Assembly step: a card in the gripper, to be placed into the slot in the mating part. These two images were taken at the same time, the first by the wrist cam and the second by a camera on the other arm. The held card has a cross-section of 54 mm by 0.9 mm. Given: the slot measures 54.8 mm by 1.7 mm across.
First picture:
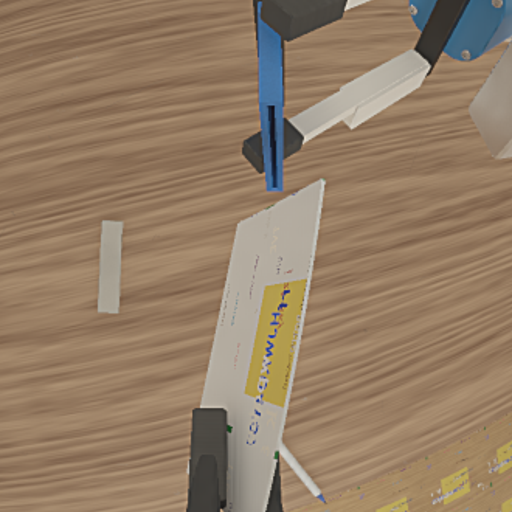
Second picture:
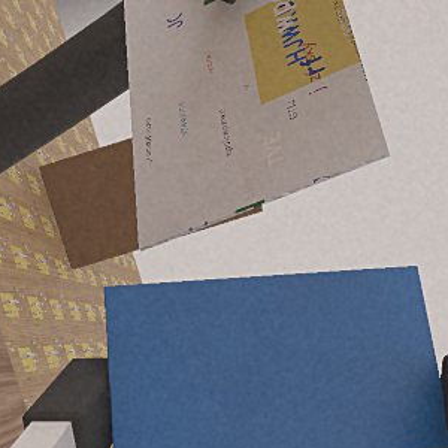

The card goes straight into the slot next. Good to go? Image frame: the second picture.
Not yet. Tilt the card's rear end 10 degrees nearer to the camera, pivoting on its tip. Roll it 28 degrees anticlockwise, as seen from its rear end. Then push it straight in.
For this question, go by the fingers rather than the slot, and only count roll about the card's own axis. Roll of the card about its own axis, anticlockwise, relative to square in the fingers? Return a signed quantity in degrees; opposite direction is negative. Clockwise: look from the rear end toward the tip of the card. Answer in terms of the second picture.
-22
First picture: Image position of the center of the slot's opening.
(273, 155)
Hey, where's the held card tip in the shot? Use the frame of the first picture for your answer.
(274, 204)
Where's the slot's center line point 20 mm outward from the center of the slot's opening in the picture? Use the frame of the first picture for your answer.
(274, 217)
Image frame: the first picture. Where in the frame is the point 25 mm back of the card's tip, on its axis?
(258, 289)
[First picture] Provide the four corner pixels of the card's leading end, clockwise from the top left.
(239, 222), (319, 179), (322, 180), (241, 222)
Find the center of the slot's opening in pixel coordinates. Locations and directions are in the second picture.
(266, 281)
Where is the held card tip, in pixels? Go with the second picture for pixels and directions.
(256, 206)
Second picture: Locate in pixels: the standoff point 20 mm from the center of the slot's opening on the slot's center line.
(254, 188)
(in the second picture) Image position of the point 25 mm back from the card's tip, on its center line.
(241, 114)
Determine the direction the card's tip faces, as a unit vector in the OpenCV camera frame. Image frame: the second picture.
[0.15, 0.91, -0.40]
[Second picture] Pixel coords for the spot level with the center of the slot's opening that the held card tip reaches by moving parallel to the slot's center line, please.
(266, 281)
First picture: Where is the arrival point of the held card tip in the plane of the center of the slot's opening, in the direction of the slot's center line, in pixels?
(273, 155)
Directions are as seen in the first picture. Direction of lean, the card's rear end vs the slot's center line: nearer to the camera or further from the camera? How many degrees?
0 degrees
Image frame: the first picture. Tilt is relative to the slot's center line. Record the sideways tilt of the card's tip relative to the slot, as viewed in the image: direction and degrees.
Right, 10°
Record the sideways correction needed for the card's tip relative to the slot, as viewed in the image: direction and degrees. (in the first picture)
Left, 10°
